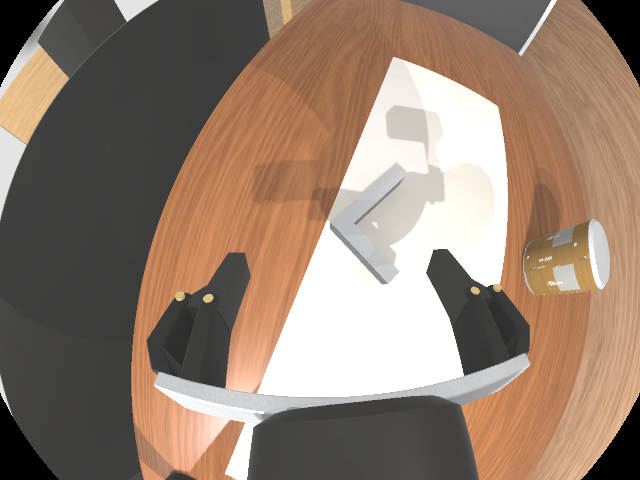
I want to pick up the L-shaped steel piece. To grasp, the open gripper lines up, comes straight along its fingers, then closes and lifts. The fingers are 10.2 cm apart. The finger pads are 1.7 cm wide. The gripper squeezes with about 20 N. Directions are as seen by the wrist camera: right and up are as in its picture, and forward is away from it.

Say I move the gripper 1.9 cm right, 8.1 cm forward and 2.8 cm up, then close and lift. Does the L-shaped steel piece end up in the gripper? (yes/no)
yes

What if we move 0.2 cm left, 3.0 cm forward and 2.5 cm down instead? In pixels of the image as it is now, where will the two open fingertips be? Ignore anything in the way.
(260, 296) and (405, 293)

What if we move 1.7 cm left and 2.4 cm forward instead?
(234, 260) and (389, 259)
